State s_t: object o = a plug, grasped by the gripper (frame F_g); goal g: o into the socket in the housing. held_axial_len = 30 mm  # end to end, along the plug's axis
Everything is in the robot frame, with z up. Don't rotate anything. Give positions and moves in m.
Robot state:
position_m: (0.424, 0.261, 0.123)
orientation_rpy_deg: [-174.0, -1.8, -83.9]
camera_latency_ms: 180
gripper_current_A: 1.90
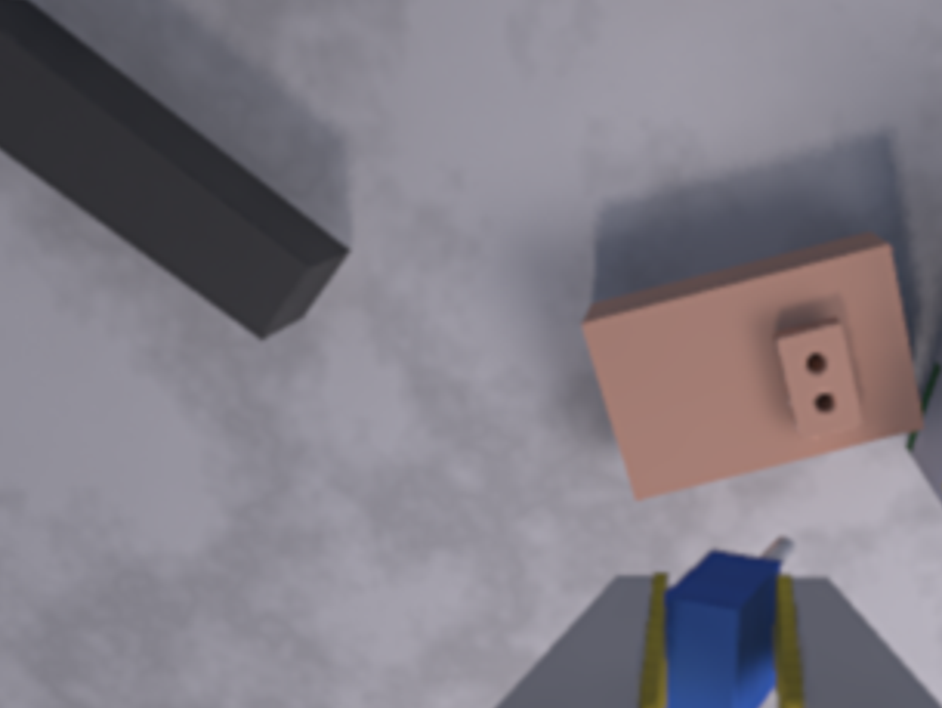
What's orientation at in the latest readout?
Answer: [-174.0, -1.8, -83.9]
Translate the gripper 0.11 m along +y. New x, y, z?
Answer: (0.424, 0.371, 0.123)
